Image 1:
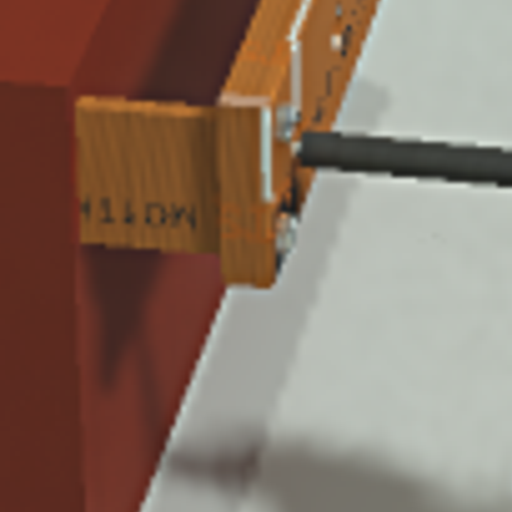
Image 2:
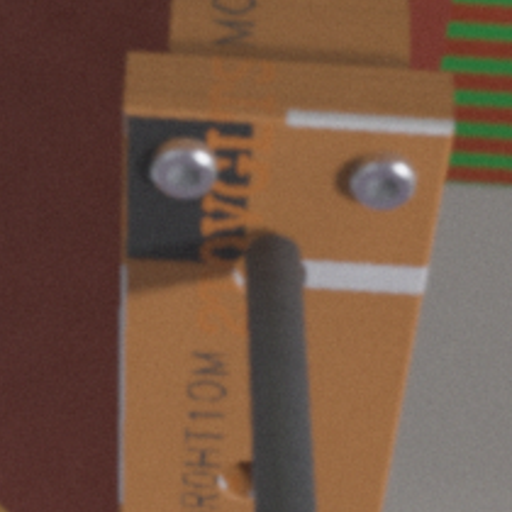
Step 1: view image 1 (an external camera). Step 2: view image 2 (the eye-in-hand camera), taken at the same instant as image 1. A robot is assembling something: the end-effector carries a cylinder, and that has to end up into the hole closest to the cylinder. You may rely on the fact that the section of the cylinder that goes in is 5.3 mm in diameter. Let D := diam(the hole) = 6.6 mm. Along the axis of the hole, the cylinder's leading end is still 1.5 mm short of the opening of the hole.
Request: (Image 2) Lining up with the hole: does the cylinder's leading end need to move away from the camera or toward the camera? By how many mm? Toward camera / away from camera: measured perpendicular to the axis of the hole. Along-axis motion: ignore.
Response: 4 mm away
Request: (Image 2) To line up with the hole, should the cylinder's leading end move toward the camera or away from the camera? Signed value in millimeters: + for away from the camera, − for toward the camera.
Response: 4
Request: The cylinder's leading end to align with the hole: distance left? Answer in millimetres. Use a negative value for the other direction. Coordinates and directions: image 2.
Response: 0
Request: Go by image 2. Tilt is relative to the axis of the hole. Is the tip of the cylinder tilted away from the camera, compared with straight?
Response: Yes
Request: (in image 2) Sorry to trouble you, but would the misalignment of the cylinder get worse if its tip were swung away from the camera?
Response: Yes
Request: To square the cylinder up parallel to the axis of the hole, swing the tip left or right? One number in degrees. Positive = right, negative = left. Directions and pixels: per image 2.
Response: 3
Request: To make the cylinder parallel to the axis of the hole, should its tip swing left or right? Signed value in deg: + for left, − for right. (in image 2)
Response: -3
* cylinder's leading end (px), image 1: (302, 148)
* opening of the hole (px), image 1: (297, 133)
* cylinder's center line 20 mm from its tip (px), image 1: (440, 161)
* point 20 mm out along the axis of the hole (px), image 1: (438, 145)
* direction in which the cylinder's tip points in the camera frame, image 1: [-0.95, -0.06, 0.30]
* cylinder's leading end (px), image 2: (272, 256)
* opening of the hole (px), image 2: (270, 275)
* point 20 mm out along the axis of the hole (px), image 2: (264, 442)
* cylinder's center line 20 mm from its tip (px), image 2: (280, 411)
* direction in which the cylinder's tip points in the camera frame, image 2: [-0.02, -0.81, 0.58]
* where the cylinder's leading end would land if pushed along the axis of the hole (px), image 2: (273, 245)
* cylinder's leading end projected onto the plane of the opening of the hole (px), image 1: (292, 147)
